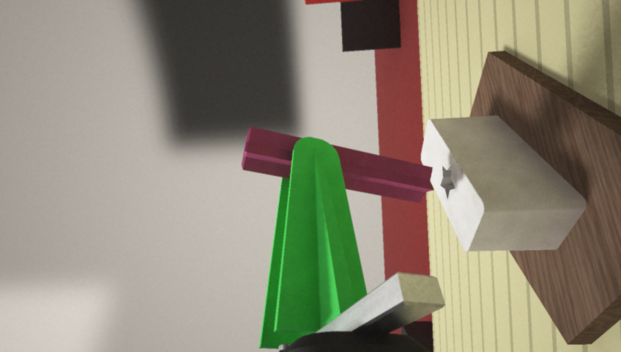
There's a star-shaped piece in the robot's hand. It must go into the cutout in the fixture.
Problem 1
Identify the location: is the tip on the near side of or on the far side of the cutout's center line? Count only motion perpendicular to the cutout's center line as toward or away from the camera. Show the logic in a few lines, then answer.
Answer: Tip at [424, 183], cutout at [447, 180]
Gap along the axis ≈ 16.8 mm
Pushed straight in, it lands at [453, 182]
Its miss has a component of 6.0 px to the near side
Scale that way ≈ 0.67 px/mm
Offset = 6.0 / 0.67 = 9.0 mm
Answer: Near side

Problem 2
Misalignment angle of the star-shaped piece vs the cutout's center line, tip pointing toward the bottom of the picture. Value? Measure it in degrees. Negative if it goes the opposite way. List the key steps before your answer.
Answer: Tip at [424, 183]
50 mm back along its center line: [348, 168]
If it were straight, that would be at [341, 187]
The difference has a component of 17.9 px toward the top of the picture
At about 1.7 px/mm, that's 17.9 / 1.7 = 10.5 mm
Its tail end leans asin(10.5 / 50) = 12° that way, so its tip points toward the bottom of the picture
Answer: 12

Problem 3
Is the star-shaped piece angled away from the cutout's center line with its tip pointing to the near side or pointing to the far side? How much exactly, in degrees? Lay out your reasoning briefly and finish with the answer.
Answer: If it were straight, the star-shaped piece would be seen about 72° from end-on
It's seen about 54° from end-on
Its tail end leans 72 - 54 = 18° to the near side, so its tip points to the far side
Answer: Far side, 18°
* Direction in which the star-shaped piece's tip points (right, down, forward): [0.95, 0.19, 0.24]
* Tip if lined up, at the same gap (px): [419, 182]
